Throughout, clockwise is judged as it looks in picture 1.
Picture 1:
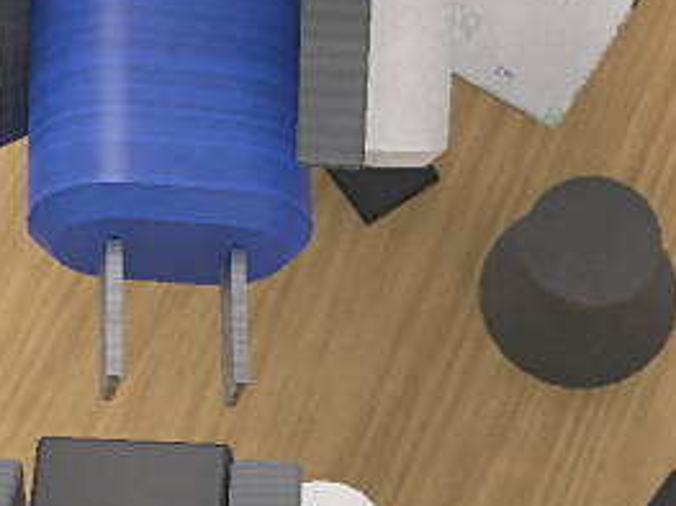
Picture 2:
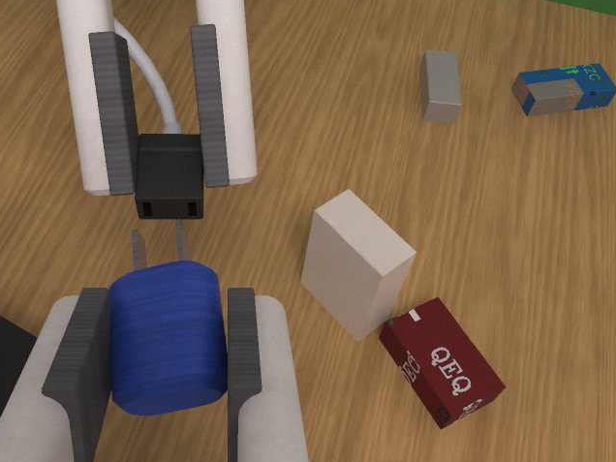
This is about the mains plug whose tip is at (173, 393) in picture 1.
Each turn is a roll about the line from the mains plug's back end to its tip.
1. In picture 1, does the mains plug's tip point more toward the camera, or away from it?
toward

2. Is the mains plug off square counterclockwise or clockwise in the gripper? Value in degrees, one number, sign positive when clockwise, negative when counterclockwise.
16

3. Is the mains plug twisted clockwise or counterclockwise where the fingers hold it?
clockwise
